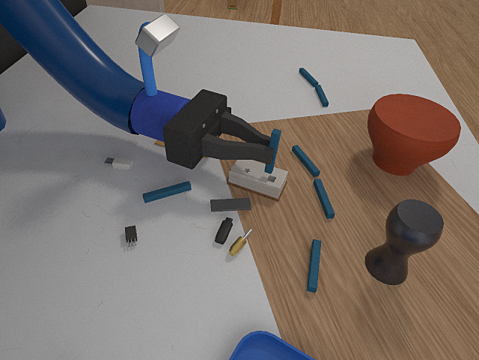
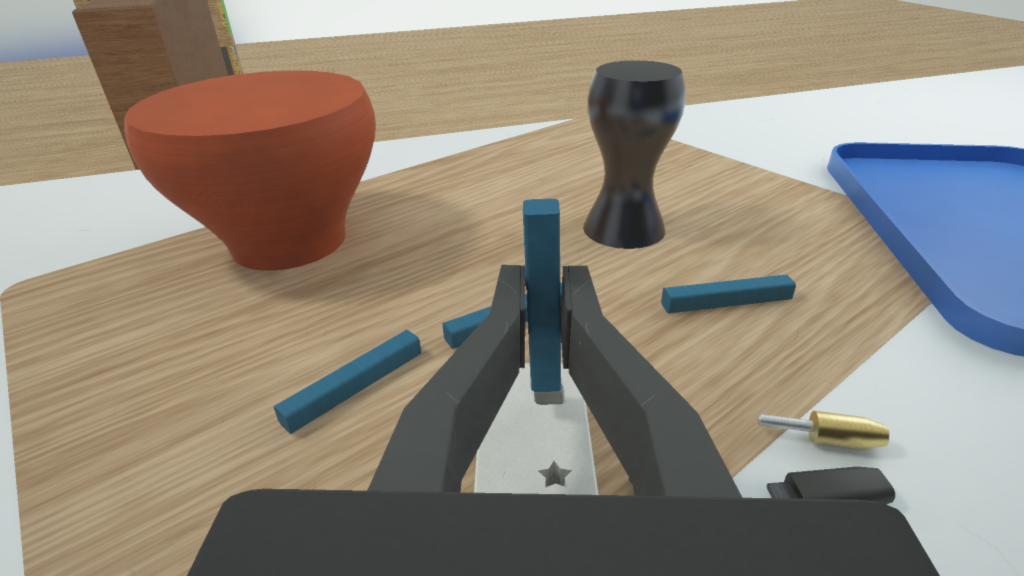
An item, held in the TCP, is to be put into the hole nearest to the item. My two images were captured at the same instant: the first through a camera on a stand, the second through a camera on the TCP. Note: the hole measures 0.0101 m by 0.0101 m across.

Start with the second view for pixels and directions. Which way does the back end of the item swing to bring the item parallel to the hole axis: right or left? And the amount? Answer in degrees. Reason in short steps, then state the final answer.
Bottom at (545, 381)
50 mm back along its center line: (542, 240)
If it were straight, that would be at (547, 242)
The difference has a component of 5.3 px left
At about 3.75 px/mm, that's 5.3 / 3.75 = 1.4 mm
Its back end leans asin(1.4 / 50) = 2° that way, so its bottom points right
=> 2° right
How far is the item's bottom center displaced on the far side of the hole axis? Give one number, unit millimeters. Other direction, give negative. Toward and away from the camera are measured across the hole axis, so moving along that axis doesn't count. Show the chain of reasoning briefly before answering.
The second view: bottom at (545, 381), hole at (549, 392)
The first view: bottom at (268, 170), hole at (271, 178)
Let g be the gap along the axis, d the offset away from the second view's camera, and s the offset to the right in the second view
s ≈ -1.2 mm
In the second view it looks 3.4 mm out along the axis: 0.72 g + 0.69 d = 3.4
In the first view it looks -4.9 mm across the axis (right is positive): 0.96 d - 0.26 s = -4.9
Solving: g = 9.9 mm, d = -5.4 mm
=> -5.4
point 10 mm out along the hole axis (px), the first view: (272, 172)
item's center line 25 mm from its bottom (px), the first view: (271, 155)
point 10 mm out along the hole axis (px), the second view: (549, 369)
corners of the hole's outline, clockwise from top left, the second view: (533, 382), (563, 381), (565, 403), (534, 403)
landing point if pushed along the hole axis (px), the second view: (545, 404)
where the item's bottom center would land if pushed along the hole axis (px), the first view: (267, 176)
